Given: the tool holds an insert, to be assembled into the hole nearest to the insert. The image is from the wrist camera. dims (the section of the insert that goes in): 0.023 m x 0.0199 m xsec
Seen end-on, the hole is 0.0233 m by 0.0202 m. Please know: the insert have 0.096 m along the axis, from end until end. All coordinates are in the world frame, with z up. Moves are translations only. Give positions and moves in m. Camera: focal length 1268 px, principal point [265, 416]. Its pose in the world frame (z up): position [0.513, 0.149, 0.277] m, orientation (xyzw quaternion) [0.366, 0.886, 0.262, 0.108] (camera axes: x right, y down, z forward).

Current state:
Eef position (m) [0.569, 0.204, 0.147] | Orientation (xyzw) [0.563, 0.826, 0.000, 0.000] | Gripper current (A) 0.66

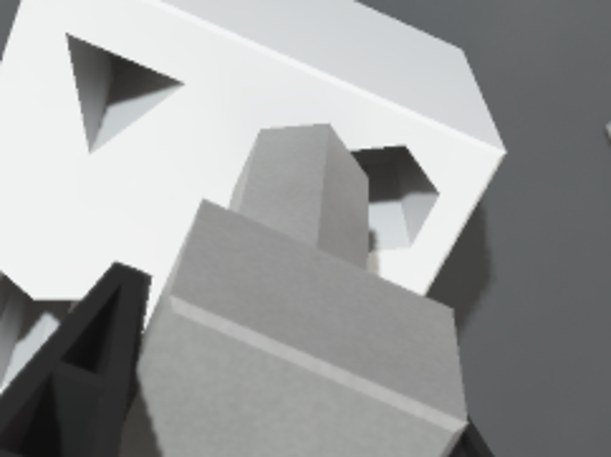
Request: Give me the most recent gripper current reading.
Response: 0.66 A

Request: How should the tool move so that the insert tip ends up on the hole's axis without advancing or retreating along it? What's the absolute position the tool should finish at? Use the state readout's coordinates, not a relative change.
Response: [0.565, 0.220, 0.147]

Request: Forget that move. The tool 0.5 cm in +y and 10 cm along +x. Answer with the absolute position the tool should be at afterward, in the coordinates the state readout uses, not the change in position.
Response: [0.669, 0.209, 0.147]
